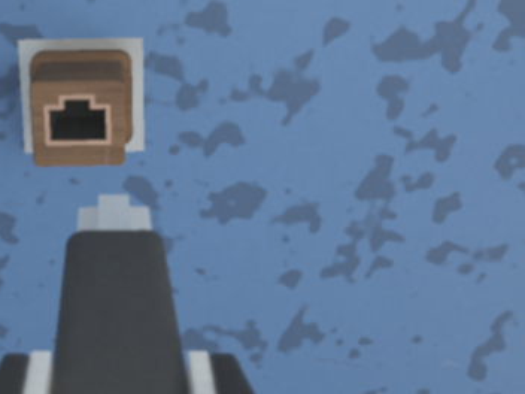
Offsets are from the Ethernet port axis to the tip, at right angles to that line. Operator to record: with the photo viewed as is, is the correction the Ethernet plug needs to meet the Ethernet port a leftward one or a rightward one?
Leftward
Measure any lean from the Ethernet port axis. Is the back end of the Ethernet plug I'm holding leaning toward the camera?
Yes.
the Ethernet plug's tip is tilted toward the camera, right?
no
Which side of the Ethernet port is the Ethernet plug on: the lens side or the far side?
the far side
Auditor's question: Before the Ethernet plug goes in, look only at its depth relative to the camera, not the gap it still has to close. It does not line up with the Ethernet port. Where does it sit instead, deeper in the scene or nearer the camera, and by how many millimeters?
Deeper in the scene, 4 mm
